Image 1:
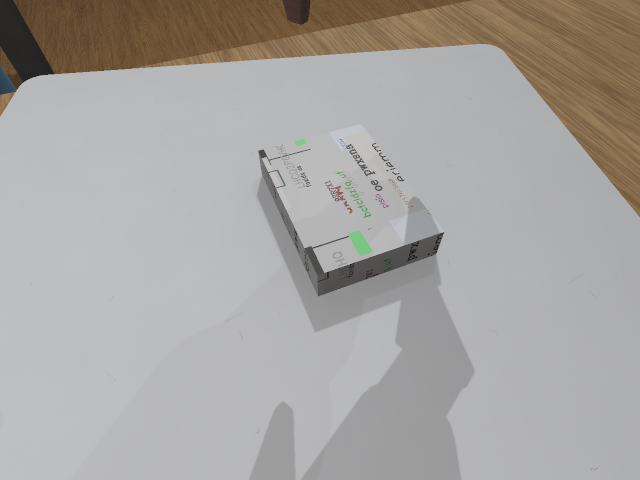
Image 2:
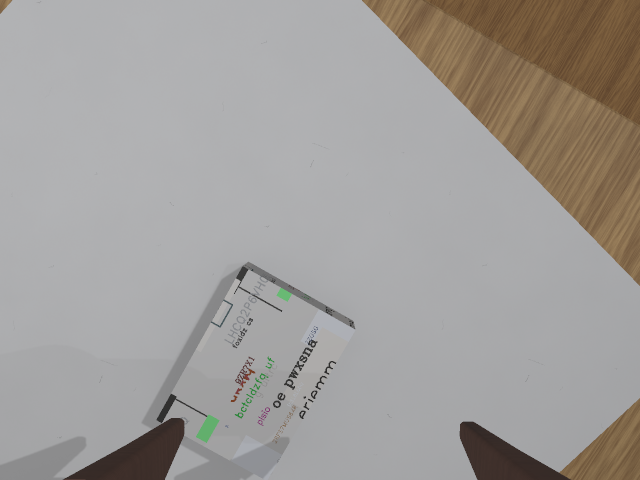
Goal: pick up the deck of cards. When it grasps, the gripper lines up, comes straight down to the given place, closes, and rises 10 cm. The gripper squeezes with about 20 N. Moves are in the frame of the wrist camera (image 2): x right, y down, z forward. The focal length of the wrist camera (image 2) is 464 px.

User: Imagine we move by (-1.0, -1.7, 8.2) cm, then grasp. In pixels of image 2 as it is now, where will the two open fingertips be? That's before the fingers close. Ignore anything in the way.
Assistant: (212, 329) and (392, 331)

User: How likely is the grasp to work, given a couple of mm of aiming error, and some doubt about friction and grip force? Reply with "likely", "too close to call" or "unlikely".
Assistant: unlikely

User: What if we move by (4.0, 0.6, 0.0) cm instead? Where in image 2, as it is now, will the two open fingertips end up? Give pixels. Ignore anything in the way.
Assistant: (303, 446) and (578, 449)
